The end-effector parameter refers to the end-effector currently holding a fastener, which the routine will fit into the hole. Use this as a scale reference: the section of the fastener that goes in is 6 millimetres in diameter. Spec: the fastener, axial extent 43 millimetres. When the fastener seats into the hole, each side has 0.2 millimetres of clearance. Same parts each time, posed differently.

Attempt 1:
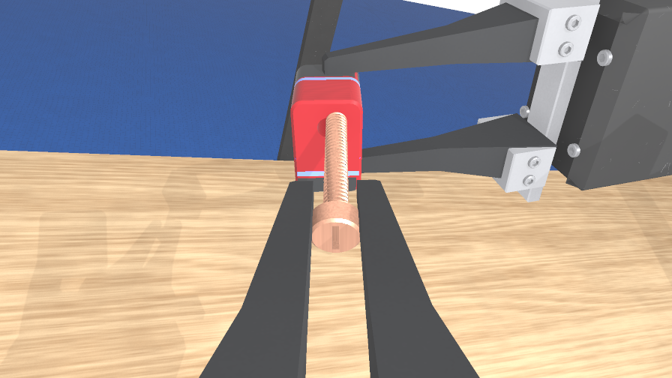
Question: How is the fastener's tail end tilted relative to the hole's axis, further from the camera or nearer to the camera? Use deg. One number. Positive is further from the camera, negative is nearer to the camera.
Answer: 8.3

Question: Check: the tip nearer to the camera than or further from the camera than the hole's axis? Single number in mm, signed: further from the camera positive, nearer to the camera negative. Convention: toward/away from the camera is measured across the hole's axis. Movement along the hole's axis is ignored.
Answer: -2.7

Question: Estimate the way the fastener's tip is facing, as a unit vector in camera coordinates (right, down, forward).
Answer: [0.01, -0.70, 0.72]

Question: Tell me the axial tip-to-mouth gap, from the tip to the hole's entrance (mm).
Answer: 0.5 mm

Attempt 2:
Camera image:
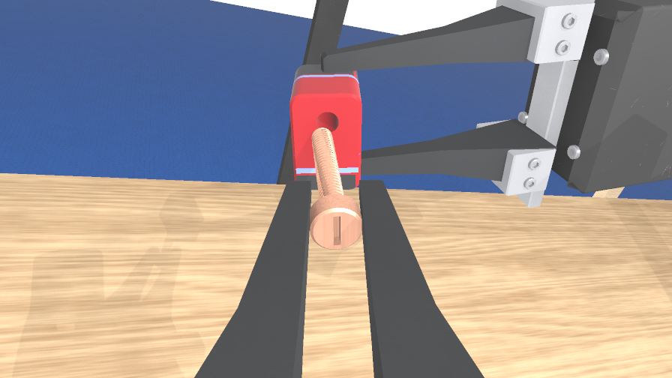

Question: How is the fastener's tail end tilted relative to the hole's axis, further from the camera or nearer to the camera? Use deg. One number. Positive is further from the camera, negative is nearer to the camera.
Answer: 2.0

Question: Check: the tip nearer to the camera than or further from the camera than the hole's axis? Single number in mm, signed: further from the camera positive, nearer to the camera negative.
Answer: 4.0

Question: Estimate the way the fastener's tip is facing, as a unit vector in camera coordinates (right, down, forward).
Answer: [-0.10, -0.56, 0.82]

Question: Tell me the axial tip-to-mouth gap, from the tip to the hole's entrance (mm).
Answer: 0.8 mm

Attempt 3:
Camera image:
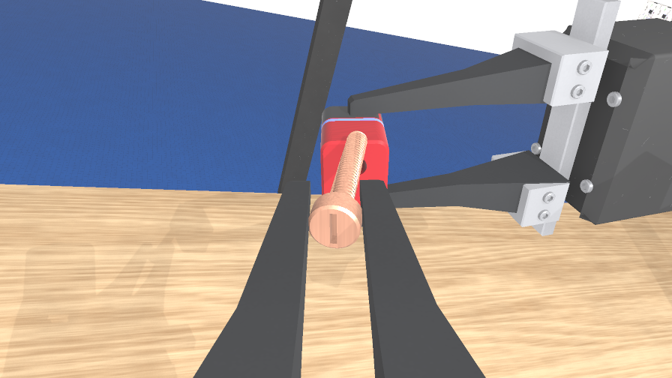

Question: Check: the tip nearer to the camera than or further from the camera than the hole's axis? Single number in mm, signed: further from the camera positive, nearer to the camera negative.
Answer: -9.1

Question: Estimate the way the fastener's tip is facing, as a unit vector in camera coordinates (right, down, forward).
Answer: [0.16, -0.53, 0.83]

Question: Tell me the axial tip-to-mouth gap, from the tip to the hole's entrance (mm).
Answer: 0.8 mm

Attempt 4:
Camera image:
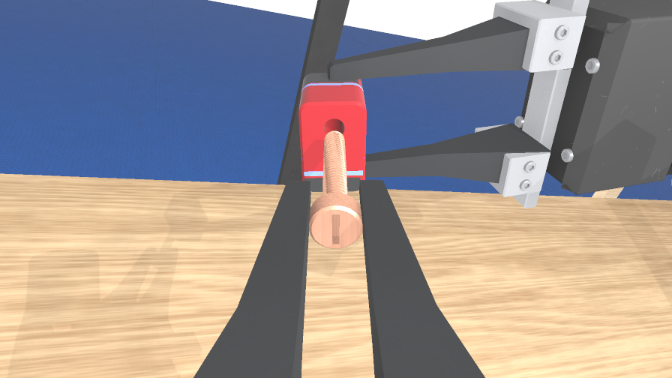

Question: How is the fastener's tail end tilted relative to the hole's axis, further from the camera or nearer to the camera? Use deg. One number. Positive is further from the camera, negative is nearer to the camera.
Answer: 0.0

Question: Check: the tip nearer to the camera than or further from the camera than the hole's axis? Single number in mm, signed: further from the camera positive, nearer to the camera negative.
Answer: 0.0

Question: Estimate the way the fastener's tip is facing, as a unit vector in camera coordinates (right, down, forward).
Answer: [-0.01, -0.53, 0.85]

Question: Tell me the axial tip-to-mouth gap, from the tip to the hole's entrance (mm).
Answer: 7.6 mm

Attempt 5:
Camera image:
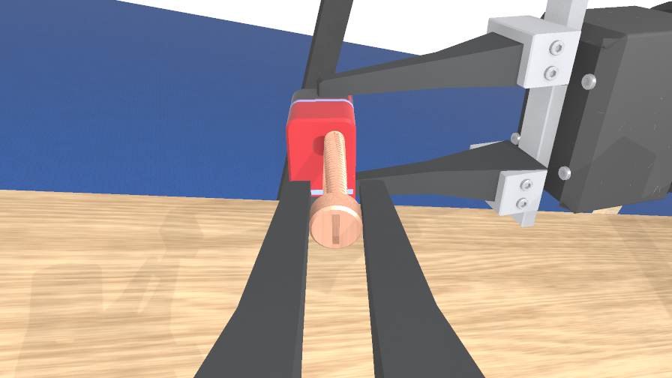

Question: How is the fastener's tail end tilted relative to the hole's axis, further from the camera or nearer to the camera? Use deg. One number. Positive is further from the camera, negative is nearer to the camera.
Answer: 1.8

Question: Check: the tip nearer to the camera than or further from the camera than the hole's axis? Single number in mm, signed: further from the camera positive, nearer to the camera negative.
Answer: -2.4

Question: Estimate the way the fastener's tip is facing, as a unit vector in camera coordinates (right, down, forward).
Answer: [-0.01, -0.53, 0.85]

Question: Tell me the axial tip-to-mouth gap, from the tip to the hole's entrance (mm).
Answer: 0.9 mm

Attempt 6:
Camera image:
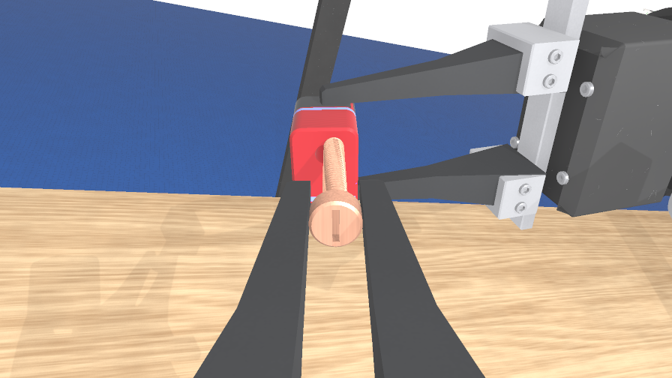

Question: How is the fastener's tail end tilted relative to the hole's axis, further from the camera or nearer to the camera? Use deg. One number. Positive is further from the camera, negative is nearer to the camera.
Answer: -3.1

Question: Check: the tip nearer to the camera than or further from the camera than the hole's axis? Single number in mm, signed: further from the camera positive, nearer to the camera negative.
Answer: -3.7

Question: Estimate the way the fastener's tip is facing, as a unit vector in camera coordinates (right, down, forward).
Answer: [-0.01, -0.47, 0.88]

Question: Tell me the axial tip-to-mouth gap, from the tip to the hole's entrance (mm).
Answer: 2.3 mm

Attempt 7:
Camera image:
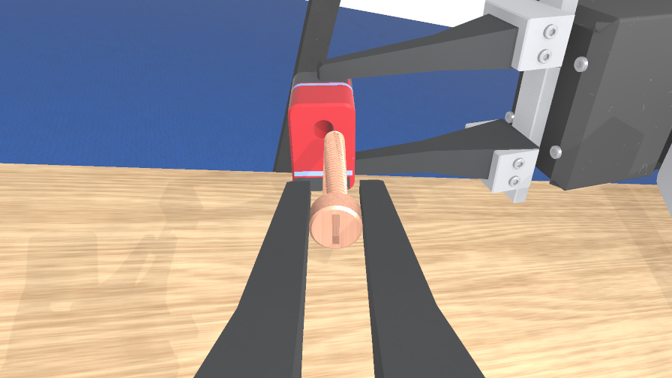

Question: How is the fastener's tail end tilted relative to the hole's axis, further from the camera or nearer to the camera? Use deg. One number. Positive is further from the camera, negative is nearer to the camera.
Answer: -2.0

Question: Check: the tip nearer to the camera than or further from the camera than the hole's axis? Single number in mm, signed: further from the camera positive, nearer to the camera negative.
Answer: -1.0

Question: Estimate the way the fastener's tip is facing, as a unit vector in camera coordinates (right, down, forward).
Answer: [-0.01, -0.53, 0.85]

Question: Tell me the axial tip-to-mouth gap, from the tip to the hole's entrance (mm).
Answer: 8.3 mm

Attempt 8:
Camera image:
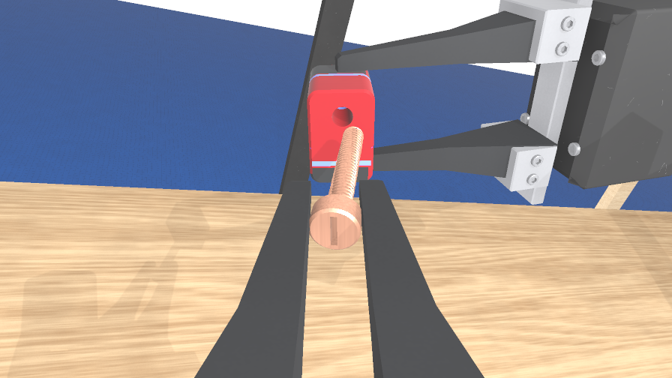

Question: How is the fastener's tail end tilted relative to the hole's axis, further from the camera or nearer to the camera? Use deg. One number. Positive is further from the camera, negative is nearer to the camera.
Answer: 4.1

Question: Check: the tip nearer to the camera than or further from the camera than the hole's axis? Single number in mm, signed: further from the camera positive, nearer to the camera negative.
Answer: 2.0

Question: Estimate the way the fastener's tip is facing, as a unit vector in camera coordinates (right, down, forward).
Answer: [0.13, -0.57, 0.81]

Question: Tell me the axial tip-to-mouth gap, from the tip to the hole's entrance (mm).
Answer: 9.6 mm
